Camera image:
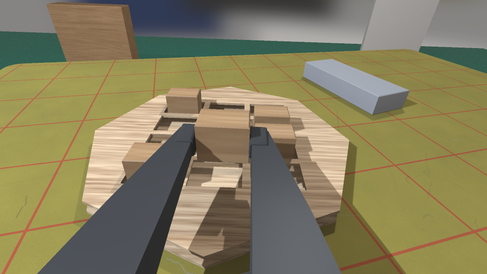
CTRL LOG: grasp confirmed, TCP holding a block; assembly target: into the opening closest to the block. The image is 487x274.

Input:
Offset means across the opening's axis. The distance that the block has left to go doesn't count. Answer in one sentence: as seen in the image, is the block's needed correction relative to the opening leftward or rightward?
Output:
Its needed correction is leftward.

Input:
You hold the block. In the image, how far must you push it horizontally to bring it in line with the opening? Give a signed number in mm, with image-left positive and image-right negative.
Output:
+4.7 mm

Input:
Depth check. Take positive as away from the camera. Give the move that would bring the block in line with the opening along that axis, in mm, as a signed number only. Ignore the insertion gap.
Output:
+4.9

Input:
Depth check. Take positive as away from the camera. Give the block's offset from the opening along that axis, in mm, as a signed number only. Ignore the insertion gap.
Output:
-4.9
